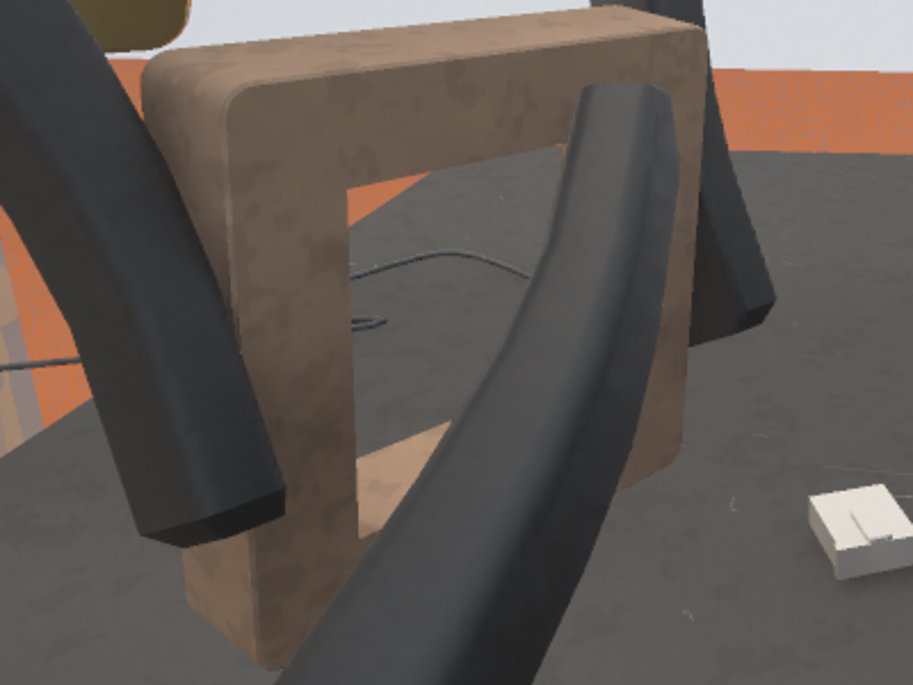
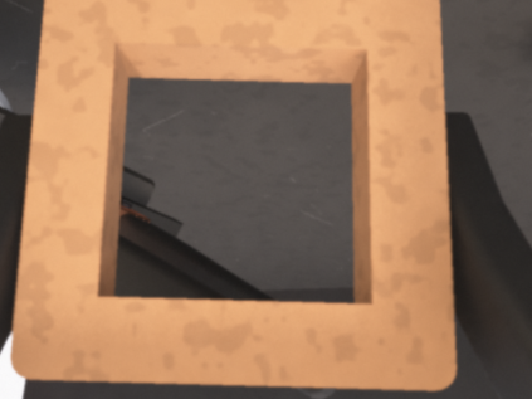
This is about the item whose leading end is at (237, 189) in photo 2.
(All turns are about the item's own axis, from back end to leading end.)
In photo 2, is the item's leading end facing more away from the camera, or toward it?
away

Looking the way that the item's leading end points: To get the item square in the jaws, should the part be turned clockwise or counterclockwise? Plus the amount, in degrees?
counterclockwise, 2°

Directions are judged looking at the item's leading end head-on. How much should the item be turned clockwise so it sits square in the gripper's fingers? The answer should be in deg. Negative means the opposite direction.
2
